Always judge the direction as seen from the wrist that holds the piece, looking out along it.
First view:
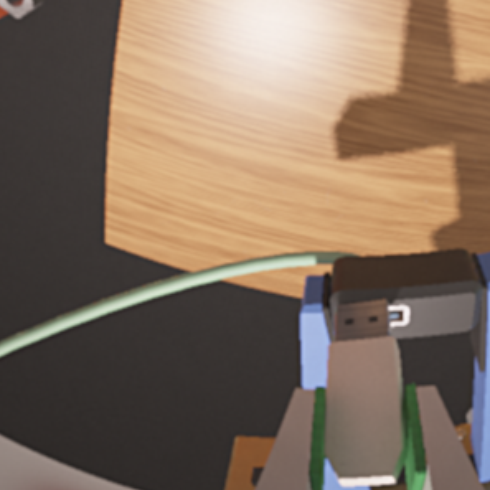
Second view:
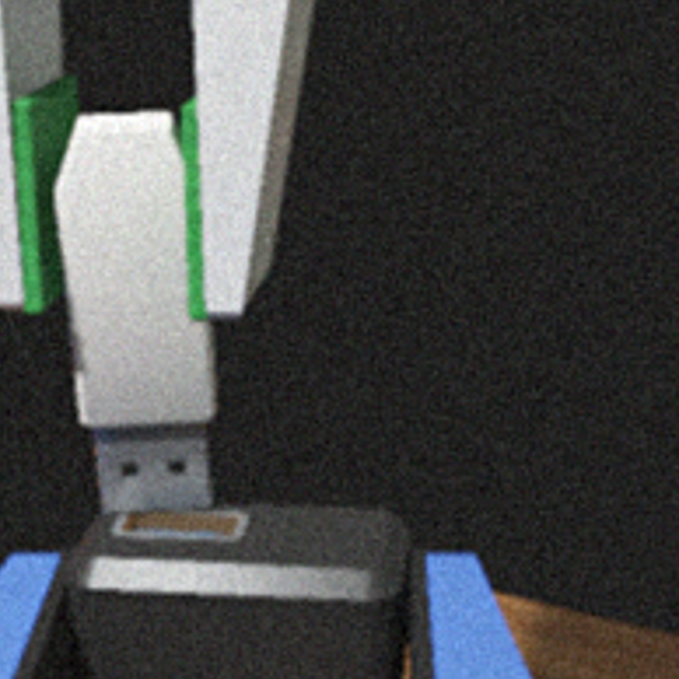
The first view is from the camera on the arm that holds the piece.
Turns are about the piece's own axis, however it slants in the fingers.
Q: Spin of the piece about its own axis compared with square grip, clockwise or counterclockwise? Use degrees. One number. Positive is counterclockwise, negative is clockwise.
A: 11
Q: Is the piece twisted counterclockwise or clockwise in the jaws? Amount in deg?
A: 11° counterclockwise
